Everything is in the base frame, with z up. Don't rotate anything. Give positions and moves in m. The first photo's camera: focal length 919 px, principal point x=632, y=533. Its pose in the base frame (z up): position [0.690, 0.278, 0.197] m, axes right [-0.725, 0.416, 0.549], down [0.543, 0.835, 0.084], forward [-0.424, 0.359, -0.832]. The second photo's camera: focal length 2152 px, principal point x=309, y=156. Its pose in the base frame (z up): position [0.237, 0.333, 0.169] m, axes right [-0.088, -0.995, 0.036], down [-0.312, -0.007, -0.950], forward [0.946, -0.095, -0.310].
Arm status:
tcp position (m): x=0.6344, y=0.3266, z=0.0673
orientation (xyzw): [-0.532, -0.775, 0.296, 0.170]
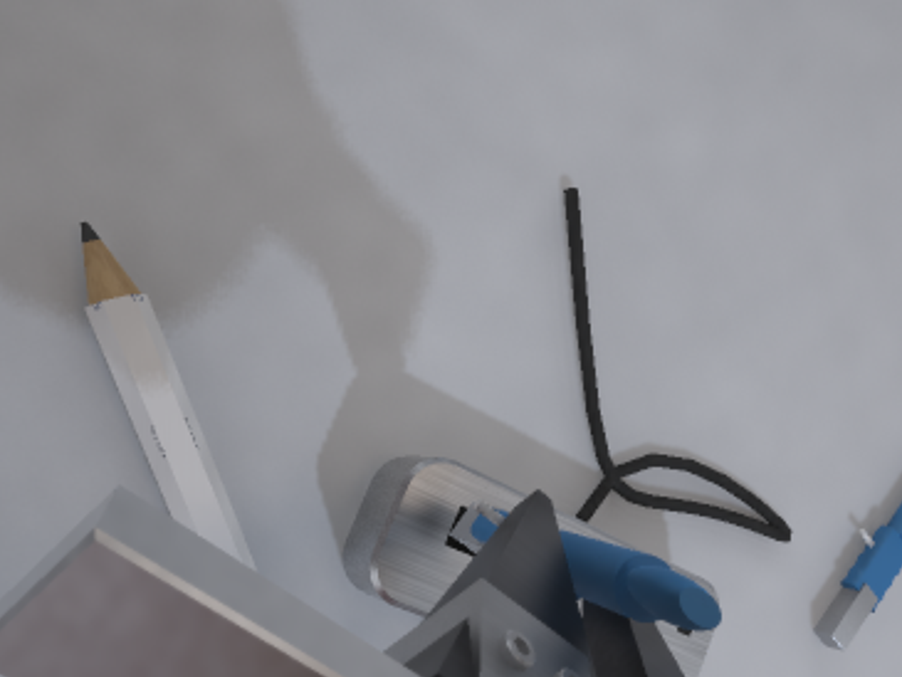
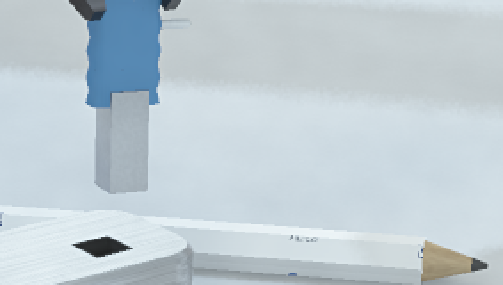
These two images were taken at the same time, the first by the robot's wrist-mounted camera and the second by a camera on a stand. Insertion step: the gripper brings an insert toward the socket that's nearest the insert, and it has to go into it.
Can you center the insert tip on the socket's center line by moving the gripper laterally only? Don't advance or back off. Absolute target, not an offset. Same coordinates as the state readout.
x=0.6321, y=0.3301, z=0.0673
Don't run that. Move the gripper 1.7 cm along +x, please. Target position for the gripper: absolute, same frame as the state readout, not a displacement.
x=0.6514, y=0.3266, z=0.0673
